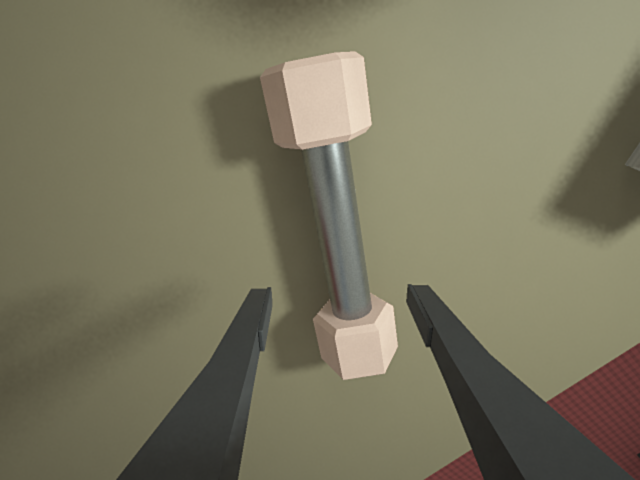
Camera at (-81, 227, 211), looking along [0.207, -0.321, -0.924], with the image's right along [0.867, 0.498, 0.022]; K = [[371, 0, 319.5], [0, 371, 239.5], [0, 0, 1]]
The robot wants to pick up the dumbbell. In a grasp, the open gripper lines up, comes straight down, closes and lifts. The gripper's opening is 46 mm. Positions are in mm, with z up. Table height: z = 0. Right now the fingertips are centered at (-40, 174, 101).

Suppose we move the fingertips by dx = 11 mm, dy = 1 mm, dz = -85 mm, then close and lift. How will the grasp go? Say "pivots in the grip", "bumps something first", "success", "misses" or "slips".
success

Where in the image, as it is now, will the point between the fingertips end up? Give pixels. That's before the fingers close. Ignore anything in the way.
(346, 222)
